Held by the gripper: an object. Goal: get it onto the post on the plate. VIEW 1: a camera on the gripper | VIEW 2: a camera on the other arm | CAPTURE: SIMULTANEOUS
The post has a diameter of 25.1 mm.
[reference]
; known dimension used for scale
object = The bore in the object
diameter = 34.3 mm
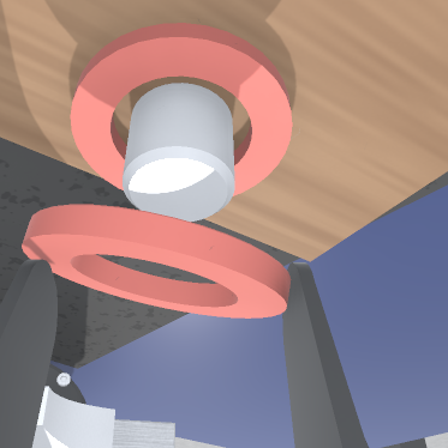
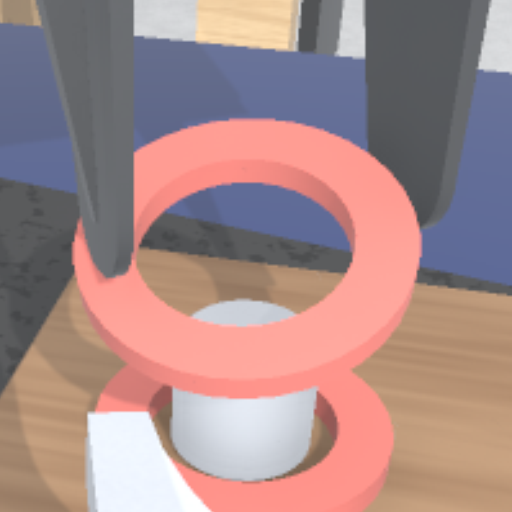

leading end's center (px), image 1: (160, 258)
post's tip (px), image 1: (178, 192)
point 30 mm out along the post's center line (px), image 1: (172, 315)
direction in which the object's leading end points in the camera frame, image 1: [0.21, -0.92, 0.33]
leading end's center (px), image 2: (242, 260)
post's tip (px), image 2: (248, 333)
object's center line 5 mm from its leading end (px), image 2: (242, 239)
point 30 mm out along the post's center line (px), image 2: (262, 172)
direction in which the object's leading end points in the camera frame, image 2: [0.15, 0.56, 0.82]
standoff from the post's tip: 16.0 mm
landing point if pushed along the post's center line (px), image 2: (235, 343)
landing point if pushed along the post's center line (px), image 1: (164, 198)
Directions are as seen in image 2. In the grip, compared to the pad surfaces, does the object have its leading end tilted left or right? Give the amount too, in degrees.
11° right
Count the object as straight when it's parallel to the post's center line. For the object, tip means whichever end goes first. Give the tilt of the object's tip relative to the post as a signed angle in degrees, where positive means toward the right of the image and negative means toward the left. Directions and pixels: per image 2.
+3°
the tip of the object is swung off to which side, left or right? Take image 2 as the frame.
right
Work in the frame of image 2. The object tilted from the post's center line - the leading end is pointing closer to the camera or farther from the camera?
farther
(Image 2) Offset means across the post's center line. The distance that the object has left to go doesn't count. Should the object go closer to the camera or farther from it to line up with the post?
Farther
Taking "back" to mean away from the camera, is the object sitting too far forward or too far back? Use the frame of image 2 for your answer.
too far forward
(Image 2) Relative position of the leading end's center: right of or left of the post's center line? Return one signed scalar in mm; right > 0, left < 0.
-2.0
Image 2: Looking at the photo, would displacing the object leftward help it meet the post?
No
